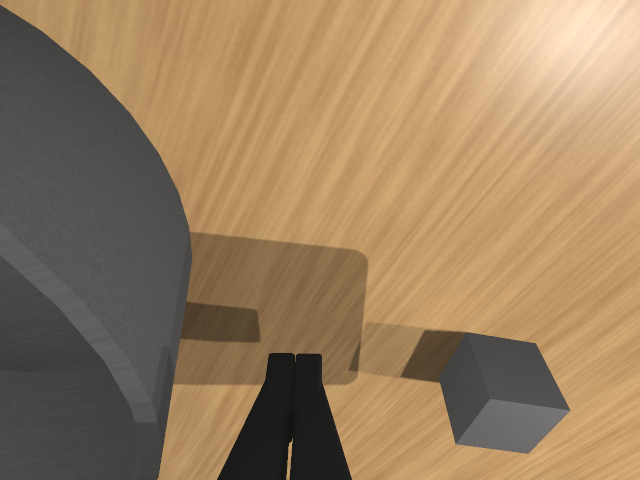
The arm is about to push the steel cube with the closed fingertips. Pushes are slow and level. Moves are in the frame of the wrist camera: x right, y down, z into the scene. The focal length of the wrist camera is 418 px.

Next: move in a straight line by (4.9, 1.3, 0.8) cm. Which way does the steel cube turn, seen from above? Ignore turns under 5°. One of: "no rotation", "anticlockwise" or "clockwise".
anticlockwise

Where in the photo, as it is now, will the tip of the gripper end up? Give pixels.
(470, 404)
